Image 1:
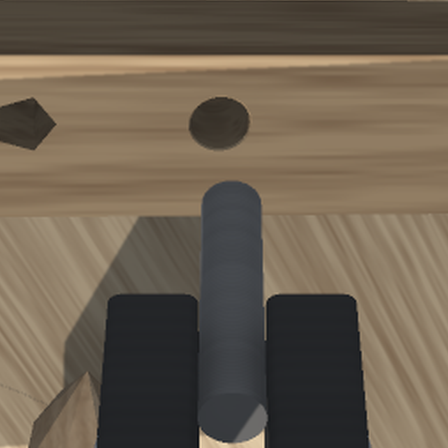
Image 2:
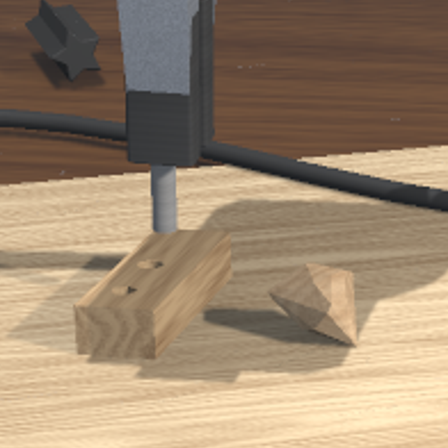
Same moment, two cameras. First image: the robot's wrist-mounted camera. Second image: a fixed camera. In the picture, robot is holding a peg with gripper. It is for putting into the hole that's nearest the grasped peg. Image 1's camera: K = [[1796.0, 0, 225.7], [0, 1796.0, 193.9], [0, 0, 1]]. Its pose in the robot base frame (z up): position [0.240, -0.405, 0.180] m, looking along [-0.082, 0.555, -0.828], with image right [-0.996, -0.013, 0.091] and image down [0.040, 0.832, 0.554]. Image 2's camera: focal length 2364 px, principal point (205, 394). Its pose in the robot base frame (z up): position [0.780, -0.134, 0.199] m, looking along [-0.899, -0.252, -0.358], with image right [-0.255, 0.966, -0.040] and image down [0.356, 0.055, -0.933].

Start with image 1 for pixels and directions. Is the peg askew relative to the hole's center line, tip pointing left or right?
Right
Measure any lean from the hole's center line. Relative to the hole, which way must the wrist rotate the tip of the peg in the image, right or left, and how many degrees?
Left, 6 degrees
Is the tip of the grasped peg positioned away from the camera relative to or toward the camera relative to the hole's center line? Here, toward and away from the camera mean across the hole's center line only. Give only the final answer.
Away
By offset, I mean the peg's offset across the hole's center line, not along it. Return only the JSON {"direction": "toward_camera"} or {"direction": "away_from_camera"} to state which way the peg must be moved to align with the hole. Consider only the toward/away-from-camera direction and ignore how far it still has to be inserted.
{"direction": "toward_camera"}
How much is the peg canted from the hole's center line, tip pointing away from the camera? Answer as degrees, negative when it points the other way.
-2
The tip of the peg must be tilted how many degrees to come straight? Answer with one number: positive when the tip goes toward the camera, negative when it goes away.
-2°
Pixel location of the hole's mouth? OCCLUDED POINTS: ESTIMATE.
(220, 123)
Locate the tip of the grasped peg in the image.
(231, 204)
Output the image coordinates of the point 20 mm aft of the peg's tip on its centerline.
(232, 329)
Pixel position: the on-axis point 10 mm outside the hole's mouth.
(228, 173)
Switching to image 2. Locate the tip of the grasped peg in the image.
(164, 228)
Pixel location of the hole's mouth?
(150, 264)
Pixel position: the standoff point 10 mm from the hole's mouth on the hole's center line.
(148, 227)
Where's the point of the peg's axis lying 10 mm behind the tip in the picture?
(163, 192)
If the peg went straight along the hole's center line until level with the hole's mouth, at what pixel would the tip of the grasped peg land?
(166, 264)
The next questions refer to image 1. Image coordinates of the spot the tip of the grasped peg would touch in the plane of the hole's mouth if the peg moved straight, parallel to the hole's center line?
(223, 155)
